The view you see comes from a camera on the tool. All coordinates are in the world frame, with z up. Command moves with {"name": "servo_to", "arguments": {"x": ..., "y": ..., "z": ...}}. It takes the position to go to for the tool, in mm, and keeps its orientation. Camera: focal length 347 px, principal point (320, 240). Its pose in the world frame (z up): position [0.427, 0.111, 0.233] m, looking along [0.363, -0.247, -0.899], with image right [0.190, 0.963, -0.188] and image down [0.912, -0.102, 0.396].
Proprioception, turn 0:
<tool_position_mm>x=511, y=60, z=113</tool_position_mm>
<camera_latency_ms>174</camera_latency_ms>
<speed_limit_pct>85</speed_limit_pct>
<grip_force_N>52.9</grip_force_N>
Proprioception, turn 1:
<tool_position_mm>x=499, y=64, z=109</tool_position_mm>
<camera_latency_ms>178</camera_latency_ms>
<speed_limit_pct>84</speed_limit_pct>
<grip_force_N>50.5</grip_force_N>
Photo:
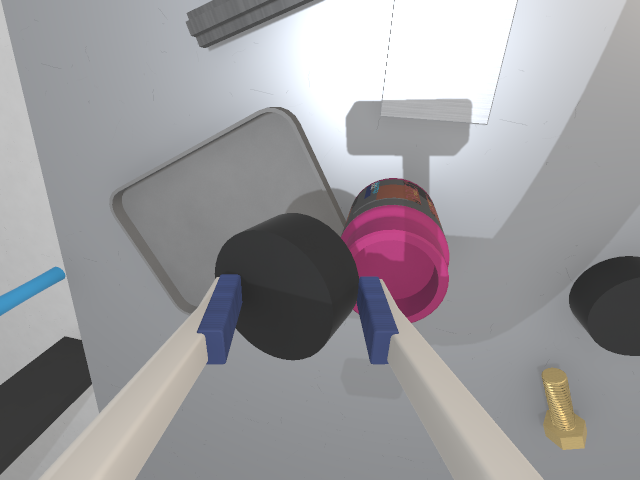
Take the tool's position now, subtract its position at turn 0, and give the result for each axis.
x=-12, y=4, z=-4
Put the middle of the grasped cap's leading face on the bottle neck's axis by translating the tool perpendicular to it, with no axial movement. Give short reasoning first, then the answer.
Now at x=499, y=64, z=109
Move by x=13, y=40, z=0
x: 499 + 13 = 512
y: 64 + 40 = 104
z: 109 + 0 = 109
So: {"name": "servo_to", "arguments": {"x": 512, "y": 104, "z": 109}}
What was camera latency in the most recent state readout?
178 ms
